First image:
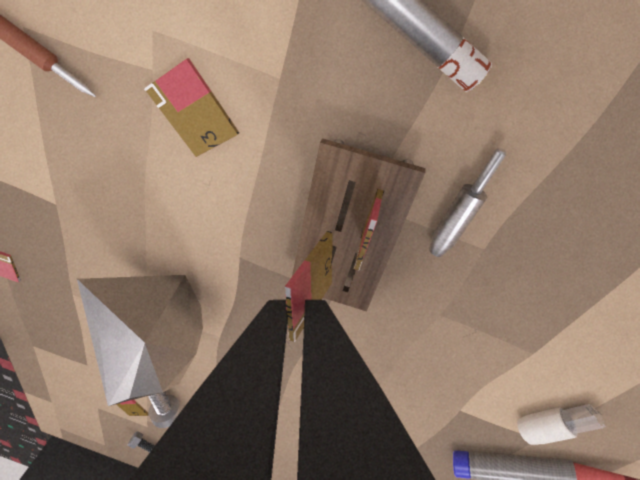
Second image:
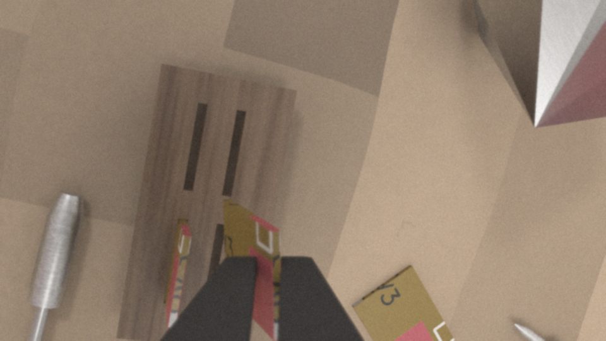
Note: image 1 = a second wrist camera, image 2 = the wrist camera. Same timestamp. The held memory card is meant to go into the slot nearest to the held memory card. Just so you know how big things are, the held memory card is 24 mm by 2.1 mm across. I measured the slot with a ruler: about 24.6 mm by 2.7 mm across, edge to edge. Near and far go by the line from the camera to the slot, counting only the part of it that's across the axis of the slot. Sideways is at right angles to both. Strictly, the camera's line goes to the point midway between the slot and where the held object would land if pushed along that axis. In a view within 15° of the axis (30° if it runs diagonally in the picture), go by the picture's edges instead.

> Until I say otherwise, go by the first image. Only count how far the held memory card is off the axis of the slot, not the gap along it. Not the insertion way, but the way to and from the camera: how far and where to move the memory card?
10.7 mm closer to the camera
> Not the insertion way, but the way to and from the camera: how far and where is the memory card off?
10.7 mm too far from the camera
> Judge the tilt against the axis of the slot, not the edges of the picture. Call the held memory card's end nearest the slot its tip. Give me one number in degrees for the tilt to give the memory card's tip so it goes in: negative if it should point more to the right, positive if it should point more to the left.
+11°
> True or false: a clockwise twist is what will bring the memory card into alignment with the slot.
True
